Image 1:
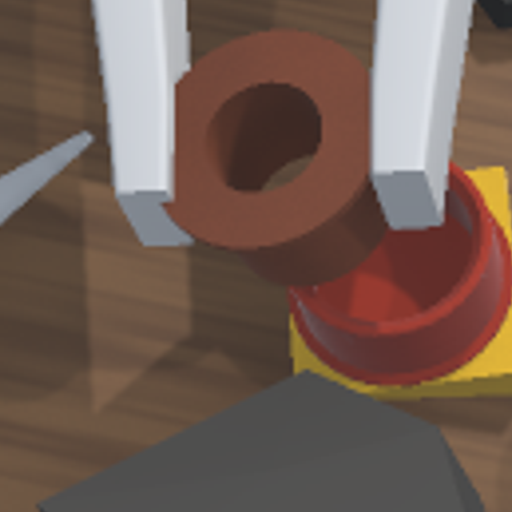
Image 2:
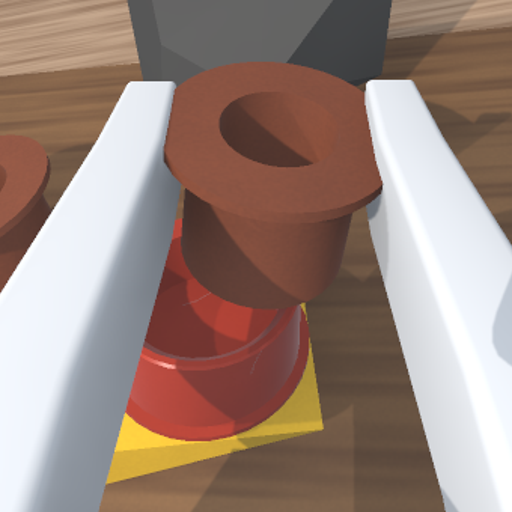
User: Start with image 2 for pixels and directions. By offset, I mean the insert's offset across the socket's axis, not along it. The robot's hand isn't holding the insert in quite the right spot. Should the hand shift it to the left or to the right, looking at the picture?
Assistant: It should shift it to the left.
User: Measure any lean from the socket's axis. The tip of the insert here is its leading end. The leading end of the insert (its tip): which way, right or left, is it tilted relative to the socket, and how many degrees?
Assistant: Left, 7°
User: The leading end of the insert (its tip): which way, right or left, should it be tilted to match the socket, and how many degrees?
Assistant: Right, 7°
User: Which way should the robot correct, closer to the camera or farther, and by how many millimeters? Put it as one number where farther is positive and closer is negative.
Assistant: +2 mm
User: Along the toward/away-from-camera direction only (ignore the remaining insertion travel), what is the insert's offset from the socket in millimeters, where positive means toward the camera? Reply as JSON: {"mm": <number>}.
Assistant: {"mm": 2}
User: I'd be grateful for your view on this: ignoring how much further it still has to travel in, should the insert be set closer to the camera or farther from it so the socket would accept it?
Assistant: farther
